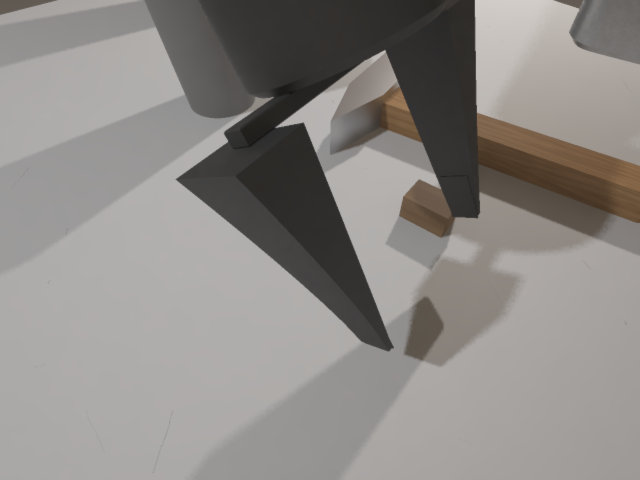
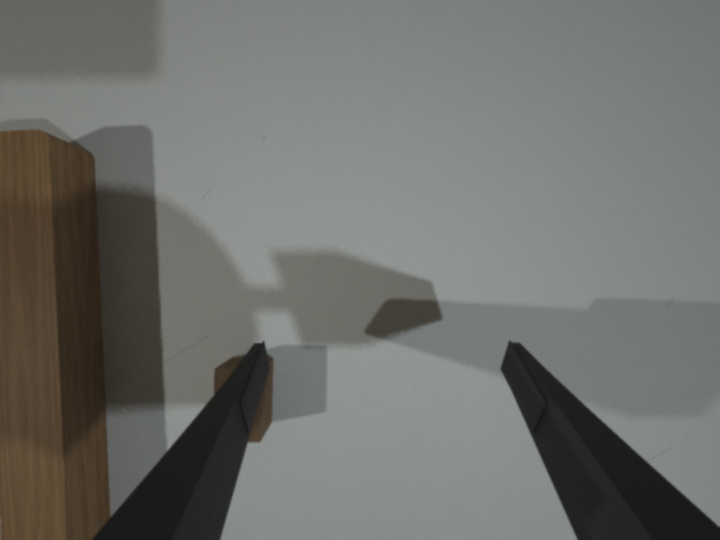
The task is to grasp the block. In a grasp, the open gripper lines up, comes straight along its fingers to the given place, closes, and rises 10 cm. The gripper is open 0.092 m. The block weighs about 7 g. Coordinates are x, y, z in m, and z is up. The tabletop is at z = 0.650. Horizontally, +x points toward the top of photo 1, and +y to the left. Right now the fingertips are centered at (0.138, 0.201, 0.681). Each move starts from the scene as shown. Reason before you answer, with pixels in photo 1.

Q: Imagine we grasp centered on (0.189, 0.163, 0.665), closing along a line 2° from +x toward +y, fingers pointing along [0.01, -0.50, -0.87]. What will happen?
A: Open fingertips: (451, 169) and (491, 282)
Their height above the table: 0.015 m
Way in: clear.
The fingers overlap it by 0.009 m from their tips.
They meet a corner or a slope.
That's too steep for friction to hold.
Answer: It slips out of the fingers as they lift.

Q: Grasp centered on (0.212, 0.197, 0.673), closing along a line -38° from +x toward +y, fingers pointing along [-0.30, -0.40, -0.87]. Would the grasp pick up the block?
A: Open fingertips: (371, 227) and (443, 146)
Their height above the table: 0.023 m
Way in: clear.
Between the pads: nothing. They close 0.004 m short of it.
Answer: No

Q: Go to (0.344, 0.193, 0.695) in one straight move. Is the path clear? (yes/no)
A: Path of the gripper's tip: (427, 273) to (396, 49)
Height above the table: 0.031 m to 0.045 m
Nothing is in the way.
Answer: yes
